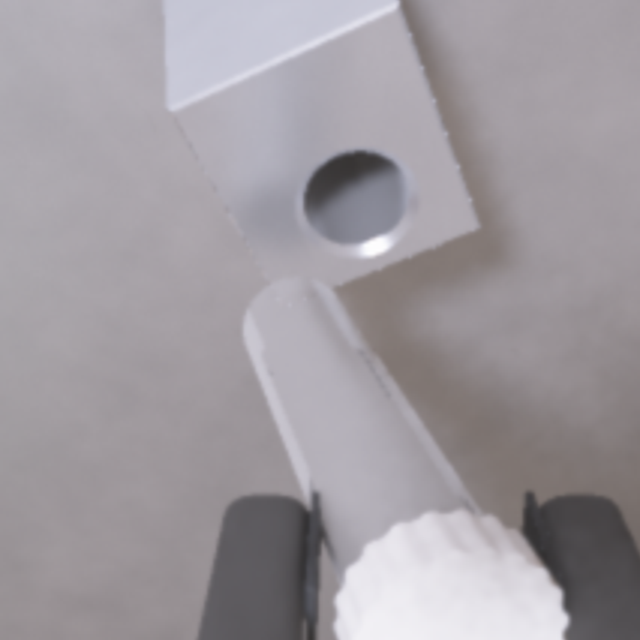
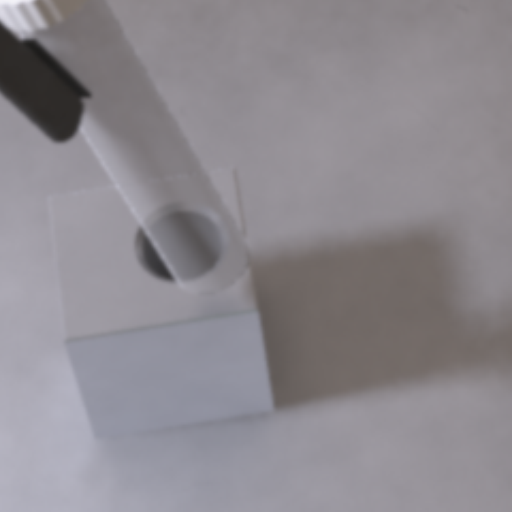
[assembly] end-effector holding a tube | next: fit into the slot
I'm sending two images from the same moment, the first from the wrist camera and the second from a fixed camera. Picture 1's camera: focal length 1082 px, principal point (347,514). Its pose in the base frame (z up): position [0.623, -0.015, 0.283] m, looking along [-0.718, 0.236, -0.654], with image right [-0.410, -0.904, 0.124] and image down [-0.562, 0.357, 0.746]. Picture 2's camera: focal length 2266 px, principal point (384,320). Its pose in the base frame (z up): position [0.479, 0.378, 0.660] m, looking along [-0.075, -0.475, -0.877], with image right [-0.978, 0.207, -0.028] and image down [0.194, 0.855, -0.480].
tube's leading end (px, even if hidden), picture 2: (214,264)
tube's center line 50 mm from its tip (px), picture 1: (340,414)
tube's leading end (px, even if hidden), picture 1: (294,326)
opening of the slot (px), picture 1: (357,204)
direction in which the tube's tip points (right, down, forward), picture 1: [-0.22, -0.48, 0.85]
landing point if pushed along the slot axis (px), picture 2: (221,300)
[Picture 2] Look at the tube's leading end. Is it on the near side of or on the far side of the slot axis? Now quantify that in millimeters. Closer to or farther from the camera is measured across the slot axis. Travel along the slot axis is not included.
near side, 23 mm
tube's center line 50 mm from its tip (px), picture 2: (146,153)
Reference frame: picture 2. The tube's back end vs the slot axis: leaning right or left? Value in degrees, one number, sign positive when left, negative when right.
+15
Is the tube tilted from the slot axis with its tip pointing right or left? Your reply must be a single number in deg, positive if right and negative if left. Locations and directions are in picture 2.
+15
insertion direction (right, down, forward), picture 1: [-0.12, -0.75, 0.65]
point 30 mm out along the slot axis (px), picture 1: (376,283)
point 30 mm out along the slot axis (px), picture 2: (170,190)
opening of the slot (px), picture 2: (181,242)
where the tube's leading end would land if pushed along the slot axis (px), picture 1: (286,270)
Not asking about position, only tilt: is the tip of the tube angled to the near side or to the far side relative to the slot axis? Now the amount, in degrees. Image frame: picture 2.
near side, 13°
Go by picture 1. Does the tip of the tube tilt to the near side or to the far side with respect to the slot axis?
far side
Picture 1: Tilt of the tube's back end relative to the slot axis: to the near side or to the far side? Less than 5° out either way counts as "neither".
near side
